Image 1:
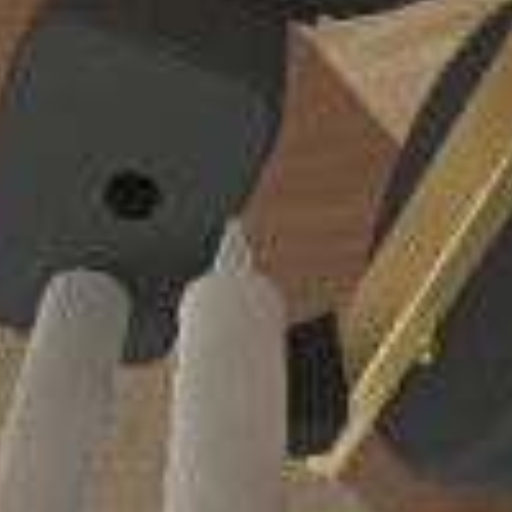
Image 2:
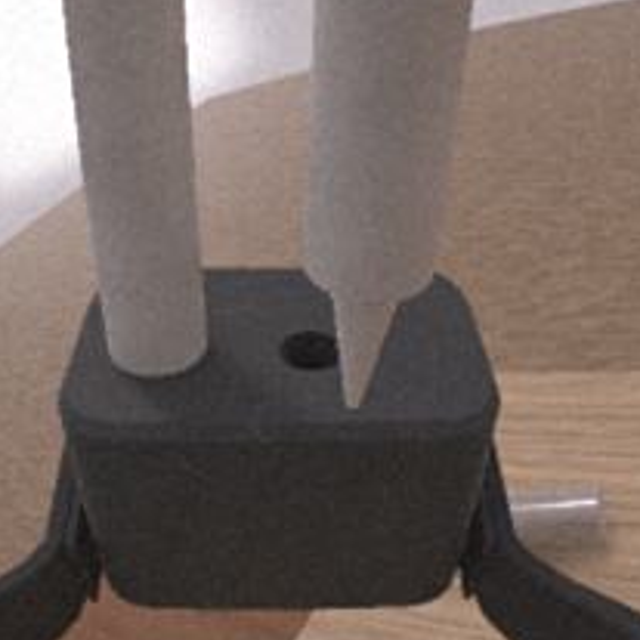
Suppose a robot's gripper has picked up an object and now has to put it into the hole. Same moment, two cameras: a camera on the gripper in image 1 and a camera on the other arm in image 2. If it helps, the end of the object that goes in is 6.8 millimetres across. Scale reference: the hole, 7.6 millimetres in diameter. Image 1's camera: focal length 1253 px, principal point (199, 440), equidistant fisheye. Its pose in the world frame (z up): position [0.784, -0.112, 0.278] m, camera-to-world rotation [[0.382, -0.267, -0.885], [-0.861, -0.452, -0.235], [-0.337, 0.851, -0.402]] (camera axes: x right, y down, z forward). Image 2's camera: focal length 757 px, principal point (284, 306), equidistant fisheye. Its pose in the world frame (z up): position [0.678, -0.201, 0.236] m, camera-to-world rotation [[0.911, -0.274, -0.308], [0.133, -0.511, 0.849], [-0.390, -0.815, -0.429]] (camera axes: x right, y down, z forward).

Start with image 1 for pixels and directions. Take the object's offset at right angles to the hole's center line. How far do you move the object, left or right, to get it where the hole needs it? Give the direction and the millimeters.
13 mm left

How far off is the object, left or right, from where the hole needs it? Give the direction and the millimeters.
13 mm right

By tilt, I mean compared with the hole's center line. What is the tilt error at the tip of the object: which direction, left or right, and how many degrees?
Left, 3°

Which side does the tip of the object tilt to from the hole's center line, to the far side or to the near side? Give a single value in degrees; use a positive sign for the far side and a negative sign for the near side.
1
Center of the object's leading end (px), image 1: (234, 221)
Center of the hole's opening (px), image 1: (131, 196)
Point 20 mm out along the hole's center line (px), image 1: (107, 294)
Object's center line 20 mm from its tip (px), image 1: (231, 324)
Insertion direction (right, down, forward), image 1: [0.10, -0.70, 0.71]
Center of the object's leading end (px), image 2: (352, 403)
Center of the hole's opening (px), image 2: (311, 350)
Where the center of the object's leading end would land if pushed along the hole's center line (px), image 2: (350, 423)
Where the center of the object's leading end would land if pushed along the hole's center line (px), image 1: (236, 208)

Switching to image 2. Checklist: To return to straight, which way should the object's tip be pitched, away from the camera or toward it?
The tip should be pitched 3° toward the camera.

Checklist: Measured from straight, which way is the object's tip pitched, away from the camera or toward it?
The tip is pitched 3° away from the camera.
